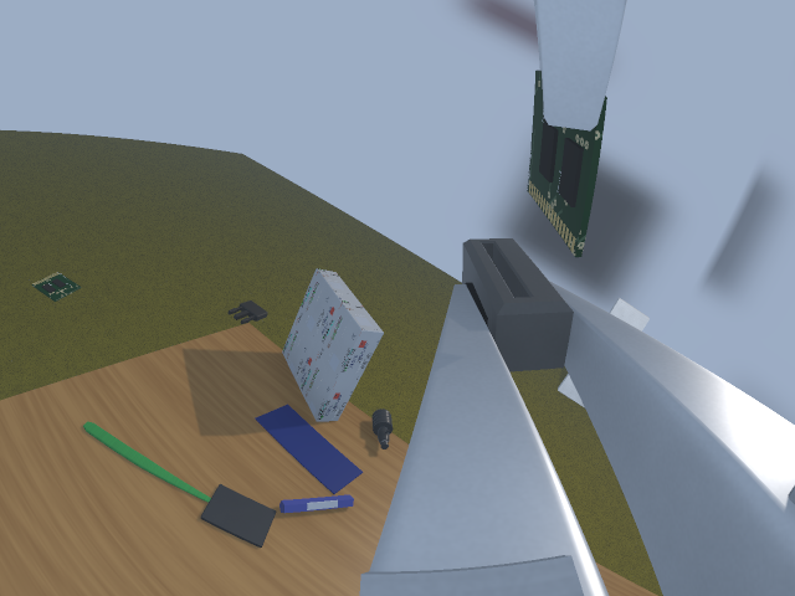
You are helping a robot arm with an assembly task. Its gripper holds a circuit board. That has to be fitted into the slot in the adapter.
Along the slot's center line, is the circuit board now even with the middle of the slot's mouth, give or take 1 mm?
no

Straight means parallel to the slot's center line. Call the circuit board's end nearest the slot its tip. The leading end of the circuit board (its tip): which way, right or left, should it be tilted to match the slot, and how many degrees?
Right, 3°

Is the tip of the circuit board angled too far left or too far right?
Too far left

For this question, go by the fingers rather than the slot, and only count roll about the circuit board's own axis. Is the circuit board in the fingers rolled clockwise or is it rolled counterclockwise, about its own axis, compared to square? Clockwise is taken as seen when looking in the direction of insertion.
counterclockwise
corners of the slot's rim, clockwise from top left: (481, 241), (493, 241), (531, 296), (515, 296)
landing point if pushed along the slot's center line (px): (547, 263)

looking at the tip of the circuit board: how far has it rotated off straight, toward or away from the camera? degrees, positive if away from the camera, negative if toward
+11°

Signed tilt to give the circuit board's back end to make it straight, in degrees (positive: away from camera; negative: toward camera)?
+11°
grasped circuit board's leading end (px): (550, 219)
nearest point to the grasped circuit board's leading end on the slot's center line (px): (505, 219)
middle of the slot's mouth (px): (502, 264)
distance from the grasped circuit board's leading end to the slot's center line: 1.19 cm
